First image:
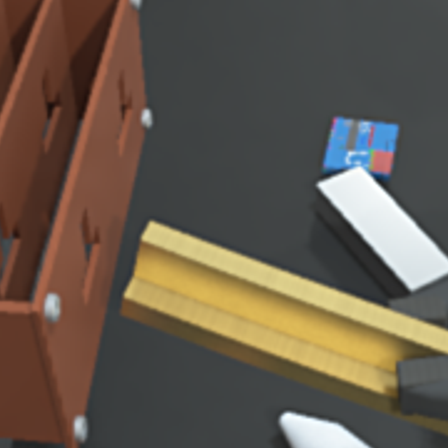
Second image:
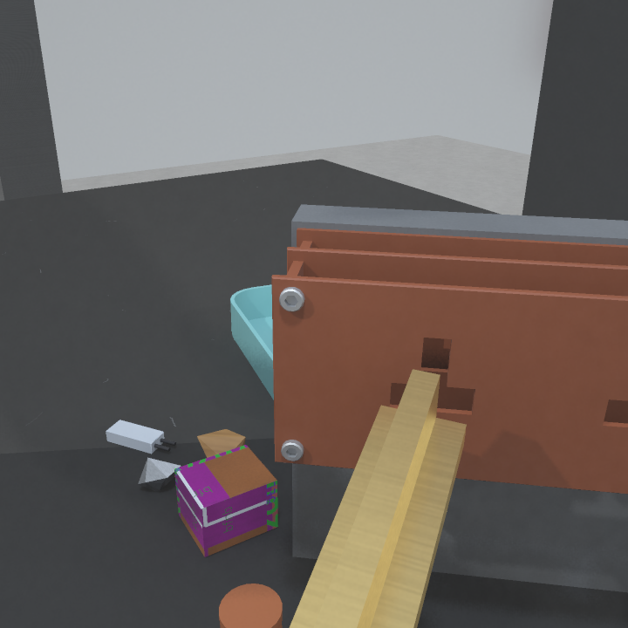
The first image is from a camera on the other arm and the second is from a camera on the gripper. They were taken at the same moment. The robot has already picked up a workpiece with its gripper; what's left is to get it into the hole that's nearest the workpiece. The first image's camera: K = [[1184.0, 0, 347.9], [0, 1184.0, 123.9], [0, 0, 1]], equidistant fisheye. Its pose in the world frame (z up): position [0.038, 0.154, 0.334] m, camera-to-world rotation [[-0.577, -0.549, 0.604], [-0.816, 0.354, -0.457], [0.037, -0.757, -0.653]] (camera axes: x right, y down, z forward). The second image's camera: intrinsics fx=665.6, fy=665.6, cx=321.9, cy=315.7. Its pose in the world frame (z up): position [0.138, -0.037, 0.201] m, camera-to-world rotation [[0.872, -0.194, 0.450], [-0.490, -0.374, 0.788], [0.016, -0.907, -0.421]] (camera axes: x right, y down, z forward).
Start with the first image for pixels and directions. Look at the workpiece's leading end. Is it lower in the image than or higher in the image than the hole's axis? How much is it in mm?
lower, 2.4 mm
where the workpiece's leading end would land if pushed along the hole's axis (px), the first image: x=86, y=255
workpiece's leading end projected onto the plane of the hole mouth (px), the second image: x=423, y=376
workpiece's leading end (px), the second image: x=423, y=405
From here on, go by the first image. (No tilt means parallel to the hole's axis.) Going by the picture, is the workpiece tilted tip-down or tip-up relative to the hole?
tip-up
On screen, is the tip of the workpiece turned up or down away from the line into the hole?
up
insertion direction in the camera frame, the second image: [0.13, -0.42, 0.90]
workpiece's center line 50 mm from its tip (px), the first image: x=324, y=327
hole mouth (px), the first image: x=88, y=245
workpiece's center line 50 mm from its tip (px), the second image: x=364, y=579
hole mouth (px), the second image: x=434, y=375
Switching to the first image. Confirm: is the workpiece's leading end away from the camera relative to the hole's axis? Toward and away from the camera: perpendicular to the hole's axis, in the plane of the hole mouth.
no
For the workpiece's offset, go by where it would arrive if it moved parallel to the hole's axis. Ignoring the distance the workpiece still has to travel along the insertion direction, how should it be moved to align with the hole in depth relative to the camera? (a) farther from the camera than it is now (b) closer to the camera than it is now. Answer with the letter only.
a
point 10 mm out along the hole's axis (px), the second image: x=435, y=395
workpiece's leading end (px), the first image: x=140, y=258
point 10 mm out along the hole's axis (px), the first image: x=126, y=247
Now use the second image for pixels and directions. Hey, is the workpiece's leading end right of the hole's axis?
no
